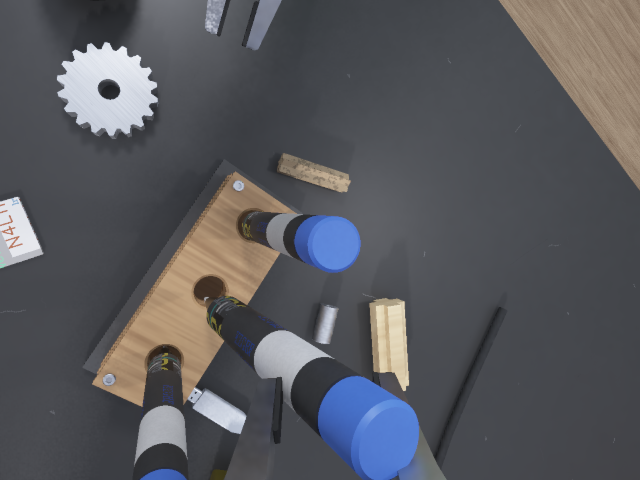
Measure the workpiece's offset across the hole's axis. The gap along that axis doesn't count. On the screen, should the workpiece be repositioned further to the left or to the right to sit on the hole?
It should be repositioned further to the right.

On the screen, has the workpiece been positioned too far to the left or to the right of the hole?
It has been positioned too far to the left.

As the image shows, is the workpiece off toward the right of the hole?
No

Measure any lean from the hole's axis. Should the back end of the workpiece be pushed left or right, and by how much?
Left, 8.3°

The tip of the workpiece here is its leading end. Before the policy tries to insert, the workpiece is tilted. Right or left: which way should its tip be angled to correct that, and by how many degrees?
Right, 8.3 degrees
